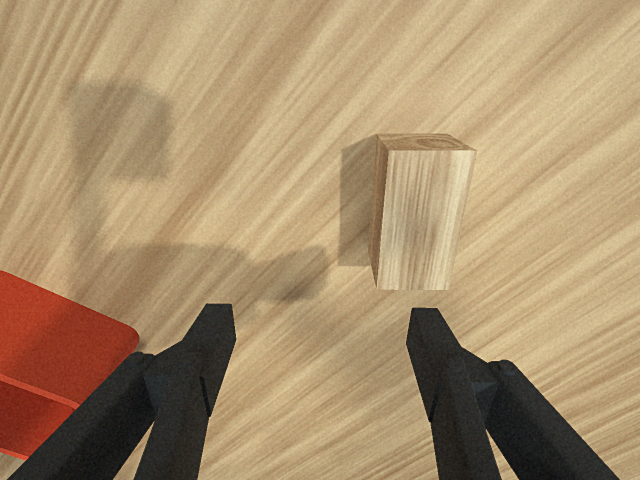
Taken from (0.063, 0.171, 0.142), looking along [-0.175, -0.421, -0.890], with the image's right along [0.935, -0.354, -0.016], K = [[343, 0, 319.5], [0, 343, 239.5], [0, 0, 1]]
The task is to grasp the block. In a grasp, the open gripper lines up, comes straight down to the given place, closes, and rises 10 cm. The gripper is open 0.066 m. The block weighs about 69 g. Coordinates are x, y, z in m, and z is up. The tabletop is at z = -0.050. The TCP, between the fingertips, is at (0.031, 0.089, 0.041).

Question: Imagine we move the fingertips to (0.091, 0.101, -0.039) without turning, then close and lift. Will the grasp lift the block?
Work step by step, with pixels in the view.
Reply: Open fingertips: (357, 179) and (479, 181)
Their height above the table: 0.011 m
Way in: clear.
The fingers overlap it by 0.031 m from their tips.
Width at the pads: 0.038 m
Once gripped, the pads press on it head-on.
Weight: about 69 g
Center of mass: (412, 210), 0.014 m horizontally from the middle of where it's gripped
The pads can hold that.
Answer: Yes.

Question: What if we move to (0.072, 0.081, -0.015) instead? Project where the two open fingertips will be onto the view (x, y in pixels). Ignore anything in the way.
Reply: (338, 240) and (467, 243)

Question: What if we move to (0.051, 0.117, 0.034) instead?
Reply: (252, 237) and (441, 241)

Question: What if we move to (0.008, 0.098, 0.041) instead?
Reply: (169, 321) and (343, 325)

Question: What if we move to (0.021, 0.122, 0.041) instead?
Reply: (163, 260) and (355, 264)
